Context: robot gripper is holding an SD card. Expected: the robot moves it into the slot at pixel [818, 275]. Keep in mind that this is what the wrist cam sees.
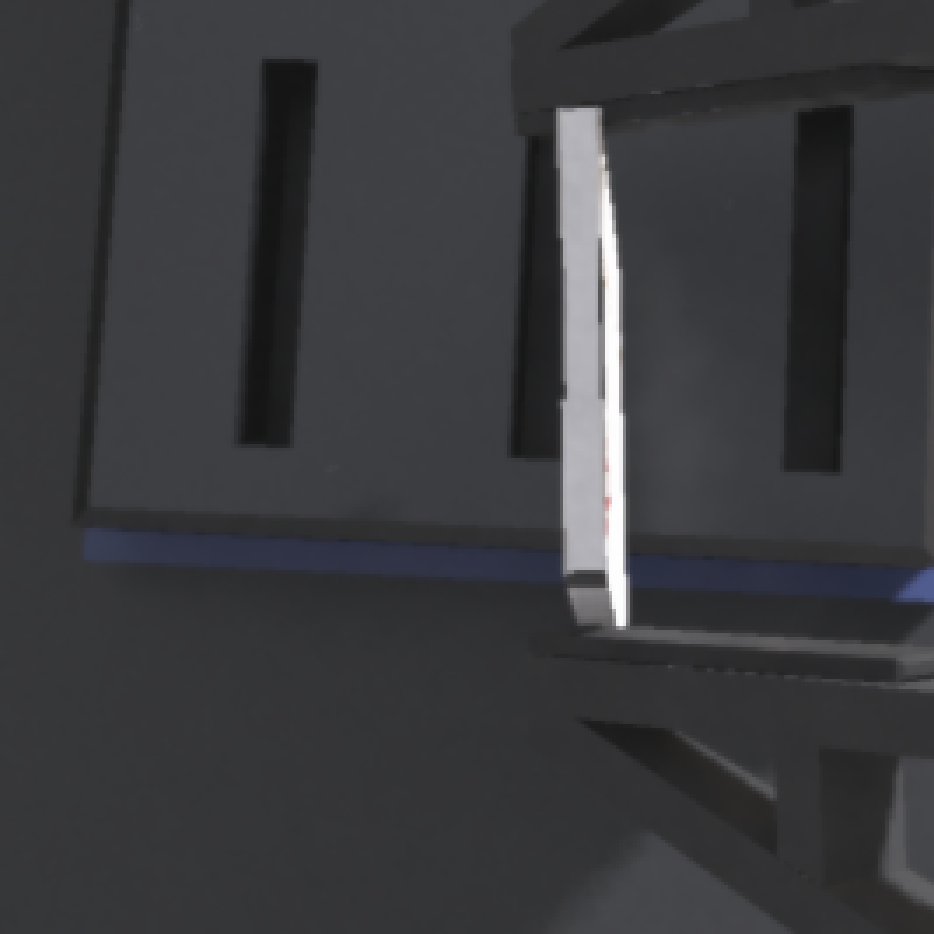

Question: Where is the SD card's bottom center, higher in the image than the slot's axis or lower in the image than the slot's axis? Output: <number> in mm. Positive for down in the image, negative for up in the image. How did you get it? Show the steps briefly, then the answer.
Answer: Bottom at (603, 465), slot at (818, 275)
Gap along the axis ≈ 11.9 mm
Pushed straight in, it lands at (610, 473)
Its miss has a component of 197.3 px down in the image
Scale that way ≈ 15.34 px/mm
Offset = 197.3 / 15.34 = 12.9 mm
Answer: 12.9
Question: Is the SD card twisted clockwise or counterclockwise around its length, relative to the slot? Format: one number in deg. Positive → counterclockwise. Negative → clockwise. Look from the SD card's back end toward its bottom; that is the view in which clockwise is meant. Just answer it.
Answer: 4
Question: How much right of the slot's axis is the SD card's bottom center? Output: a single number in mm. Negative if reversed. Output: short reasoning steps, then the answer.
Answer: Bottom at (603, 465), slot at (818, 275)
Gap along the axis ≈ 11.9 mm
Pushed straight in, it lands at (610, 473)
Its miss has a component of 208.7 px left
Scale that way ≈ 15.31 px/mm
Offset = 208.7 / 15.31 = 13.6 mm
Answer: -13.6
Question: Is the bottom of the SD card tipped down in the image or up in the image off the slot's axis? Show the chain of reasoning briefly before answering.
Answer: Bottom at (603, 465)
30 mm back along its center line: (583, 343)
If it were straight, that would be at (581, 438)
The difference has a component of 95.7 px up in the image
At about 19.99 px/mm, that's 95.7 / 19.99 = 4.8 mm
Its back end leans asin(4.8 / 30) = 9° that way, so its bottom points down in the image
Answer: down
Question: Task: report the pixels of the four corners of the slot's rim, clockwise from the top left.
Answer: (797, 82), (854, 84), (840, 474), (781, 471)
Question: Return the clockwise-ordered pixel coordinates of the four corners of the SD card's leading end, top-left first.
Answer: (583, 274), (617, 273), (625, 664), (590, 665)
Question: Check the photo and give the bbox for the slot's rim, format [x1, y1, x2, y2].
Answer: [781, 82, 854, 474]
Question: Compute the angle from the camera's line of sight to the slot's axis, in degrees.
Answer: 7
